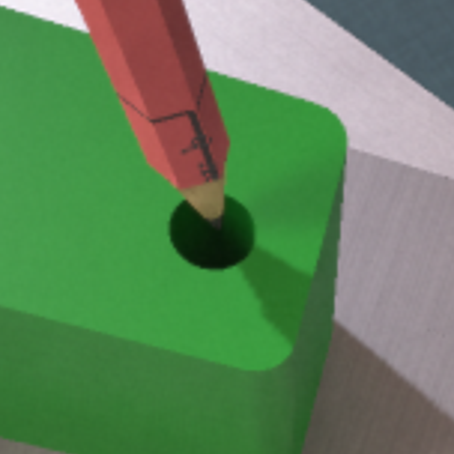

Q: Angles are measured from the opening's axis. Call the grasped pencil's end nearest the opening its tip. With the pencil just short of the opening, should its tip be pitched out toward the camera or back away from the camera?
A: Back away from the camera
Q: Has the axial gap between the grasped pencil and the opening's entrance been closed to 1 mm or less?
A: Yes
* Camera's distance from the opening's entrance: 16.2 cm
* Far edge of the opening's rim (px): (207, 192)
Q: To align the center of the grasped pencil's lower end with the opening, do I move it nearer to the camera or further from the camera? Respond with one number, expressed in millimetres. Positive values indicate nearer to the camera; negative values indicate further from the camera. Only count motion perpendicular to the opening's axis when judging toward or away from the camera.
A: 0.5
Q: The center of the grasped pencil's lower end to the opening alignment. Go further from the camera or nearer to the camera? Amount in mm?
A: 0.5 mm nearer
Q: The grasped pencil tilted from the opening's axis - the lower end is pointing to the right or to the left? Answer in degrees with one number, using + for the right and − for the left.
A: 6
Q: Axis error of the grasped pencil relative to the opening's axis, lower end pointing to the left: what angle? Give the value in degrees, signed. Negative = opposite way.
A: -6
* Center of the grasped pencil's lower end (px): (217, 225)
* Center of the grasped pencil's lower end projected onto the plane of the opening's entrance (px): (218, 225)
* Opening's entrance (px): (212, 230)
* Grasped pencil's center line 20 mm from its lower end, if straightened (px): (207, 137)
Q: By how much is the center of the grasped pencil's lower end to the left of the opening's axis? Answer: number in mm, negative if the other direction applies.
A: -0.6
